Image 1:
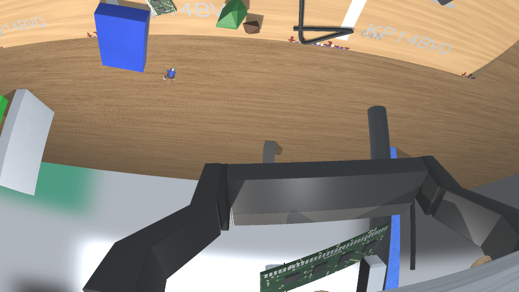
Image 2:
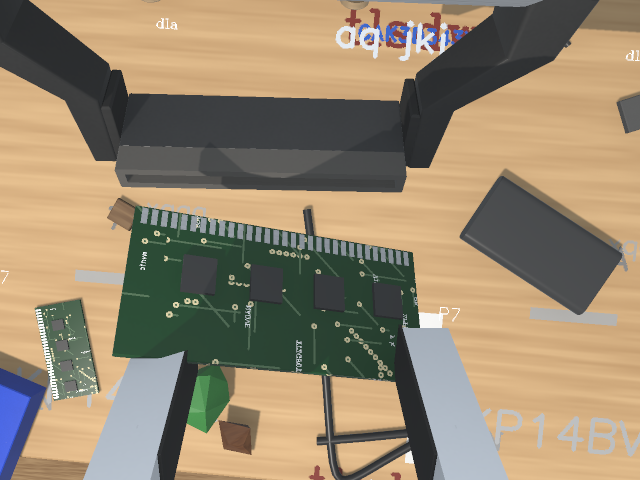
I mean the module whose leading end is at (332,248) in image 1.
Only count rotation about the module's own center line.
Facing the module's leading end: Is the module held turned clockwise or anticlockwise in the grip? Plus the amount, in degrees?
Anticlockwise, 17.7°
